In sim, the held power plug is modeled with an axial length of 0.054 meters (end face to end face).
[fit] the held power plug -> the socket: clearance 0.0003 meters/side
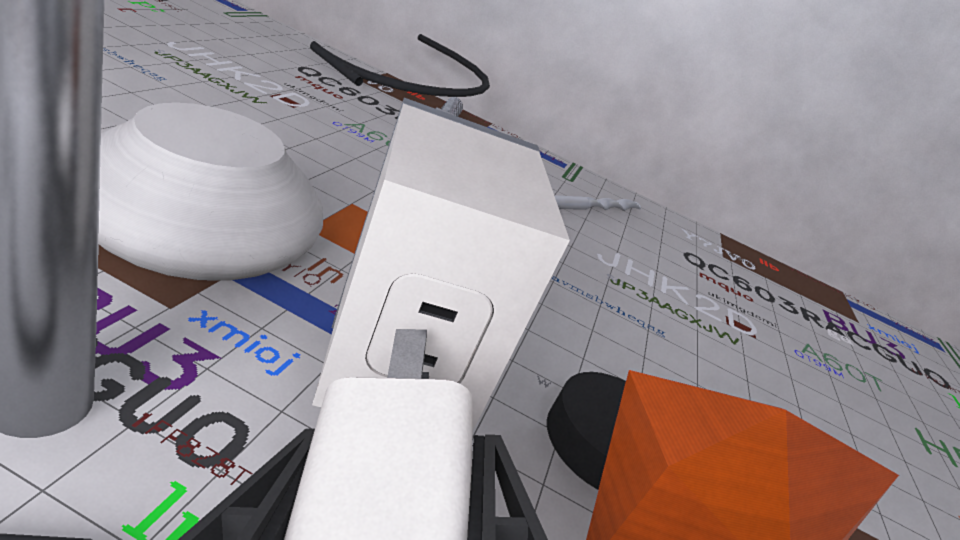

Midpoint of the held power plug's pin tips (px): [413, 352]
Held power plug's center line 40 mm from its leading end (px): [387, 533]
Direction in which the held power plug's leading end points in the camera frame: [0.02, -0.61, 0.79]
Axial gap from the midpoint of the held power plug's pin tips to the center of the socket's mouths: 1 mm
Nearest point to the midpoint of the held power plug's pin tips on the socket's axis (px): [428, 338]
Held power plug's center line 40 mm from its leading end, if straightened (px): [399, 514]
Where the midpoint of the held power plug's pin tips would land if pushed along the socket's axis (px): [413, 348]
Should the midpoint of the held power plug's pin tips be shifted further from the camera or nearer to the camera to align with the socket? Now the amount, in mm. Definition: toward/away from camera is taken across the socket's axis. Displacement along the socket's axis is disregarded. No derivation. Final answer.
Nearer, 4 mm
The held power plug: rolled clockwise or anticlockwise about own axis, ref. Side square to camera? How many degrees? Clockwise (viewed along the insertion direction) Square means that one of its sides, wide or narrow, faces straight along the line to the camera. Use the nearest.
Anticlockwise, 9 deg
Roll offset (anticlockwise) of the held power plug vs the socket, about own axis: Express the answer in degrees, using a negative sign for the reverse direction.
20
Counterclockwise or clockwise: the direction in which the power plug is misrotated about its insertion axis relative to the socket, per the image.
counterclockwise
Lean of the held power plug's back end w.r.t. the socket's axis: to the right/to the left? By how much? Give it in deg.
Left, 2 deg
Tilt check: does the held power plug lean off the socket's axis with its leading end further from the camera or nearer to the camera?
Nearer
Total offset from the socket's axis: 5 mm
